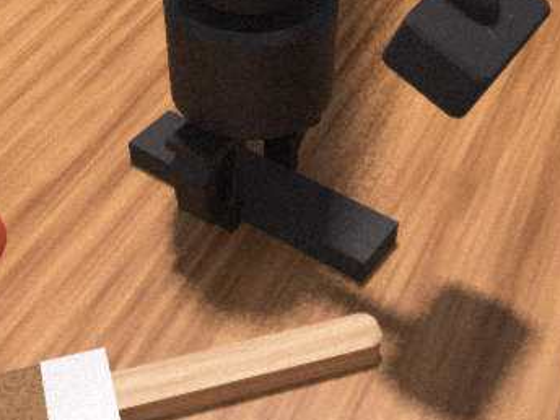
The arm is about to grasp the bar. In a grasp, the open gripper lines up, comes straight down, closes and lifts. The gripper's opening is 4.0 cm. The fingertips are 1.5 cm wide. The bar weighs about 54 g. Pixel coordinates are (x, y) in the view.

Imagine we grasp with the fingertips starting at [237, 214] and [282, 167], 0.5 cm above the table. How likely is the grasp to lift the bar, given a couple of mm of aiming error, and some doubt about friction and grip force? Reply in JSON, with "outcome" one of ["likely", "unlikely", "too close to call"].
{"outcome": "too close to call"}
